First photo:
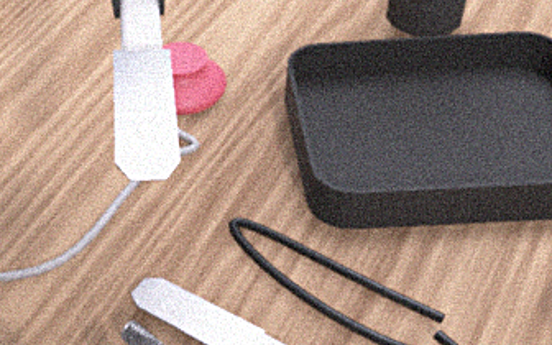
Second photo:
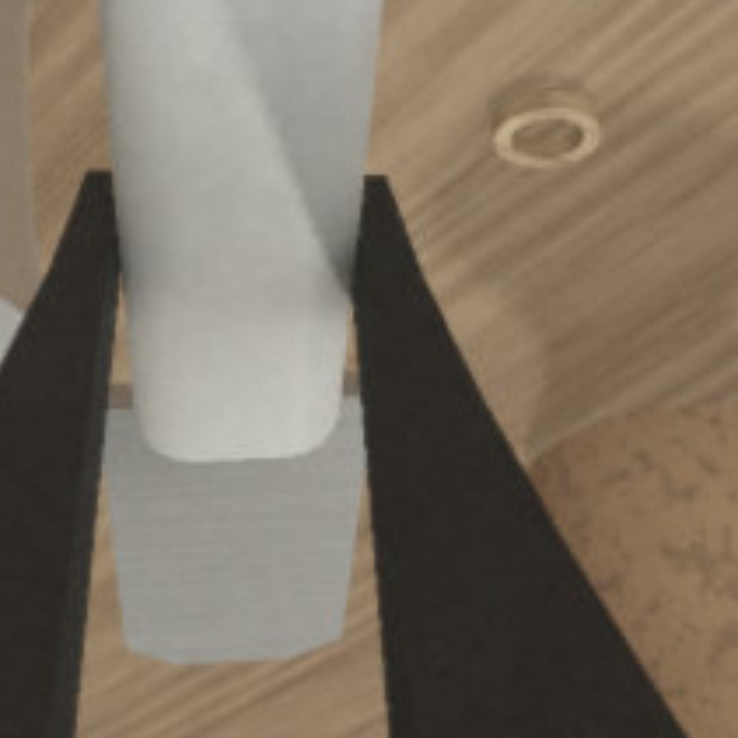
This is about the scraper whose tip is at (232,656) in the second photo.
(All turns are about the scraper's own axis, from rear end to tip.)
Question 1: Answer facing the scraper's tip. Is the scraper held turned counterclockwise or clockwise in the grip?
Clockwise
